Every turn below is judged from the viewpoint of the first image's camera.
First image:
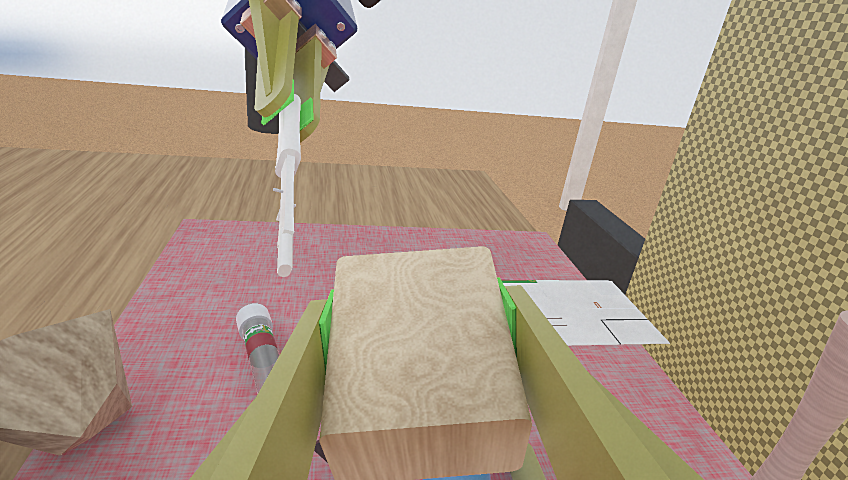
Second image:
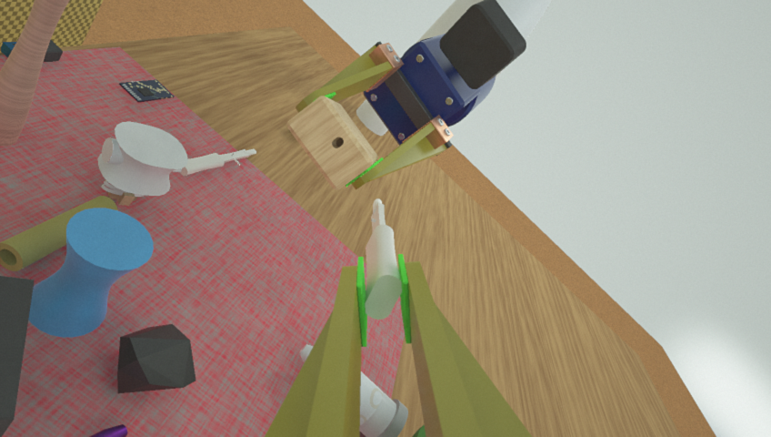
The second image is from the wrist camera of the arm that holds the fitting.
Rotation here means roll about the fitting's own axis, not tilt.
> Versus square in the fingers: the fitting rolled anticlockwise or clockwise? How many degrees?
anticlockwise, 29°
